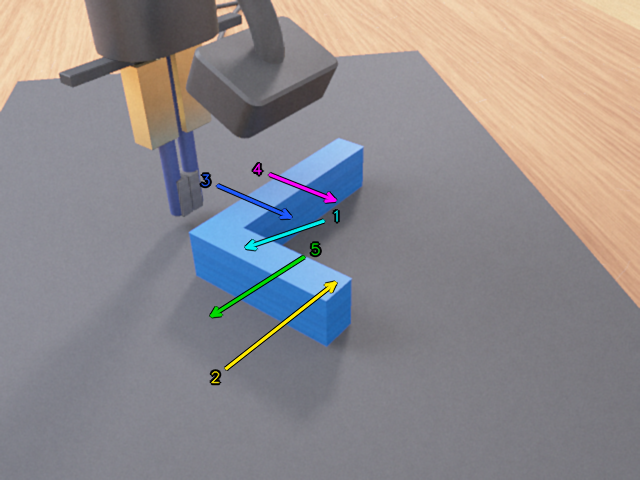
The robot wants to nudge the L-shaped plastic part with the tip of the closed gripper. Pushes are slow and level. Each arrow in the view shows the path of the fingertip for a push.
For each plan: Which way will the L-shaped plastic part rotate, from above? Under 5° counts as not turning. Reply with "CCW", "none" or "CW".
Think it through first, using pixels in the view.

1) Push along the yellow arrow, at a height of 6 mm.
Center of mass: (285, 230)
Path: (226, 368) to (334, 283)
Looking along the push, its line passes 48 mm right of the center of mass.
Pushing on the right turns it counterclockwise.
Answer: CCW
